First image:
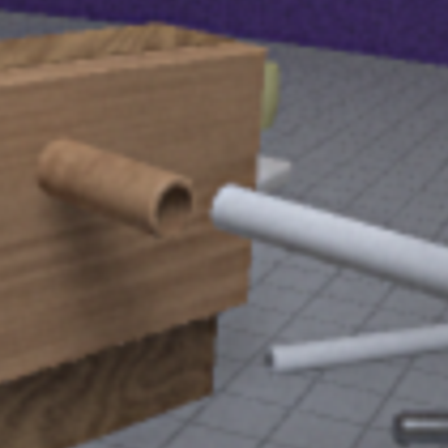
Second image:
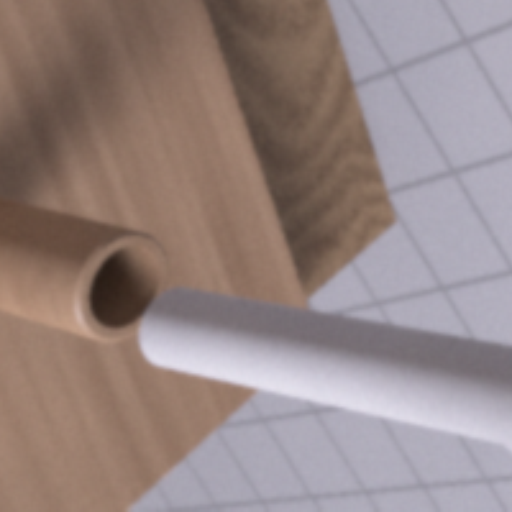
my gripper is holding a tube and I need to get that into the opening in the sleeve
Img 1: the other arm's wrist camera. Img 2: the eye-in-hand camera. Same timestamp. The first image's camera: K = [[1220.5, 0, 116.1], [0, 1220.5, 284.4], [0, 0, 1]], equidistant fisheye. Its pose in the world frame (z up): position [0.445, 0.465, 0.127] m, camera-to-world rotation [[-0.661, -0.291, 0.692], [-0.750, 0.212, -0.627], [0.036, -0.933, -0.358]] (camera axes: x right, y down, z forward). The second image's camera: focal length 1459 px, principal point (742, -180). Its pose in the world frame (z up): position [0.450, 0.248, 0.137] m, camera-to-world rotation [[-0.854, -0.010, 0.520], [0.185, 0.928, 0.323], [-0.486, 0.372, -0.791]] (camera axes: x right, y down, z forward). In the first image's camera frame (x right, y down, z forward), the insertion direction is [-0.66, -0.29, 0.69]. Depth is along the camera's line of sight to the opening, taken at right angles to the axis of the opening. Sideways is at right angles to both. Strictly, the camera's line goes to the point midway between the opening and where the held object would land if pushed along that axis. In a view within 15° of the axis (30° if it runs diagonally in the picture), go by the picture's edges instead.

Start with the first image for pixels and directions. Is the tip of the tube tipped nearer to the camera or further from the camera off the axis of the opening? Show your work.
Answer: If it were straight, the tube would be seen about 50° from end-on
It's seen about 54° from end-on
Its tail end leans 54 - 50 = 4° further from the camera, so its tip points nearer to the camera
Answer: nearer
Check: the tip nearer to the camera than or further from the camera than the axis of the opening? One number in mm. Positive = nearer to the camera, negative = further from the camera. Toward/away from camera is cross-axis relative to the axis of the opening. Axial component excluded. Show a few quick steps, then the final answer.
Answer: The first image: tip at (226, 207), opening at (174, 208)
The second image: tip at (173, 326), opening at (125, 286)
Let g be the gap along the axis, d the offset away from the first image's camera, and s the offset downward in the first image
s ≈ -2.9 mm
In the first image it looks 7.7 mm out along the axis: 0.74 g + 0.68 d + 0.01 s = 7.7
In the second image it looks 5.6 mm out along the axis: 0.63 g - 0.34 d + 0.7 s = 5.6
Solving: g = 11.5 mm, d = -1.1 mm
Answer: 1.1
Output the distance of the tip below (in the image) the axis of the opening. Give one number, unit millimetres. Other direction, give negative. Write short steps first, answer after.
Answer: Tip at (226, 207), opening at (174, 208)
Gap along the axis ≈ 11.5 mm
Pushed straight in, it lands at (176, 190)
Its miss has a component of 17.7 px toward the top of the picture
Scale that way ≈ 6.03 px/mm
Offset = 17.7 / 6.03 = 2.9 mm
Answer: -2.9
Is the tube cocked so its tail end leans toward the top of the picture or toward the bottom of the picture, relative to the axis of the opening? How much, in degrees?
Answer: up, 2 degrees
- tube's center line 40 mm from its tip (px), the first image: (445, 274)
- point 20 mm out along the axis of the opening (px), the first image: (263, 240)
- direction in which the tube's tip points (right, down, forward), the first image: [-0.72, -0.27, 0.64]
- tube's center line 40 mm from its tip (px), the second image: (475, 387)
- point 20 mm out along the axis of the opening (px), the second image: (257, 323)
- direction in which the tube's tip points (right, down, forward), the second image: [-0.83, 0.06, 0.55]
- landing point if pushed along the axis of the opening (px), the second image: (99, 304)
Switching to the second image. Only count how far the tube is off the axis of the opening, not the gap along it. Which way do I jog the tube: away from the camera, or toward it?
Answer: away
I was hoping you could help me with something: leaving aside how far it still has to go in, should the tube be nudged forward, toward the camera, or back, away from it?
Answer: back
